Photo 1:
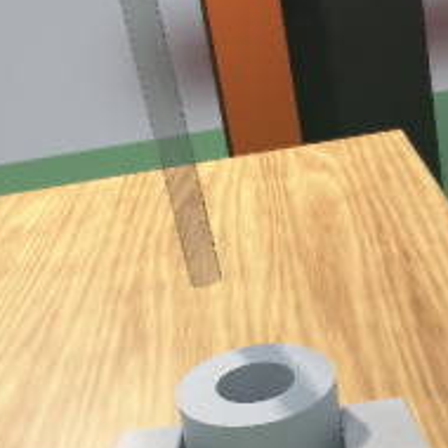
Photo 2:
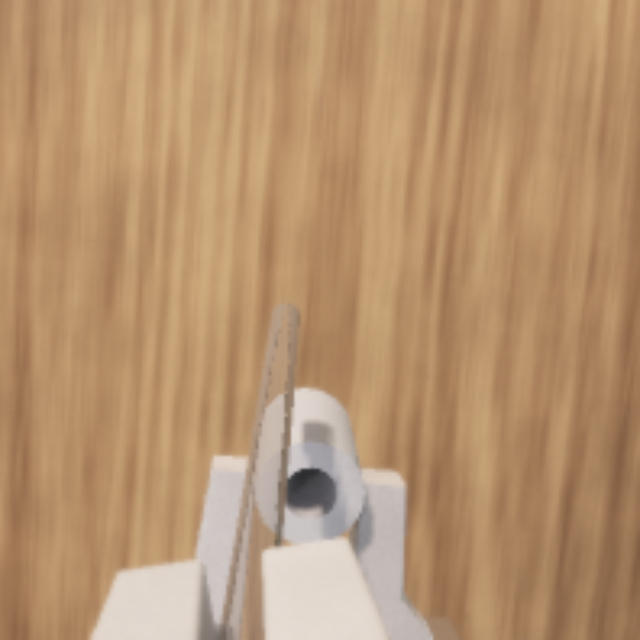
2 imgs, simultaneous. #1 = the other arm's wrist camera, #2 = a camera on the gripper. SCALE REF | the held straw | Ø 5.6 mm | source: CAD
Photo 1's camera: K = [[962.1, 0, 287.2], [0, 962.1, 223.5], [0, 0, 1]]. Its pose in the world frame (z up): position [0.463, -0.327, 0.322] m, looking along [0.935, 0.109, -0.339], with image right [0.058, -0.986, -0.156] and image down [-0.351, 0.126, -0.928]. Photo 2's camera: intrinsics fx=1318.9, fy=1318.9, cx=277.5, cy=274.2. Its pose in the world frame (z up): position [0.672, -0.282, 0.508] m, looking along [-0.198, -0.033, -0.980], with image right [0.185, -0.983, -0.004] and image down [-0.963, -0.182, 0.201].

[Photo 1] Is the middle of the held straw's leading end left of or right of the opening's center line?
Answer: Left

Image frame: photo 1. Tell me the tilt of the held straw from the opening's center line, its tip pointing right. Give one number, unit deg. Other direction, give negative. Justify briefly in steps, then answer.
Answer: Tip at (206, 280)
30 mm back along its center line: (165, 112)
If it were straight, that would be at (175, 110)
The difference has a component of 9.5 px left
At about 6.27 px/mm, that's 9.5 / 6.27 = 1.5 mm
Its back end leans asin(1.5 / 30) = 3° that way, so its tip points right
Answer: 3

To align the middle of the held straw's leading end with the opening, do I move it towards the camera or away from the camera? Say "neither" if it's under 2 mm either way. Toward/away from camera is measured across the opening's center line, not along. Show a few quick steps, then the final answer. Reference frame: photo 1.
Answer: Photo 1: tip at (206, 280), opening at (255, 381)
Photo 2: tip at (286, 317), opening at (310, 493)
Let g be the gap along the axis, d the offset away from photo 1's camera, and s the offset to the right in photo 1
s ≈ -4.6 mm
In photo 1 it looks 18.5 mm out along the axis: 0.88 g + 0.48 d + 0.01 s = 18.5
In photo 2 it looks -34.1 mm out along the axis: 0.36 g - 0.93 d + 0.08 s = -34.1
Solving: g = 1.1 mm, d = 36.7 mm
Answer: Towards
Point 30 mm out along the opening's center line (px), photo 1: (219, 173)
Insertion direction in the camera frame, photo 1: [0.14, 0.93, 0.34]
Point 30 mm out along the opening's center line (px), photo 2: (316, 555)
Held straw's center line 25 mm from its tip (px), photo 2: (281, 353)
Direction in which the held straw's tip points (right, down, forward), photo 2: [0.04, -0.23, 0.97]
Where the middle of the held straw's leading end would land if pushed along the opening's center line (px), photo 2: (286, 315)
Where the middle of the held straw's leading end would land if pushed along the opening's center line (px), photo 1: (207, 284)

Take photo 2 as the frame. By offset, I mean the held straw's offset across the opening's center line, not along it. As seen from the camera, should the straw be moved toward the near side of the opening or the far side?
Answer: far

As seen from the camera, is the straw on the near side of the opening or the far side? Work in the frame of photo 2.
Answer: near
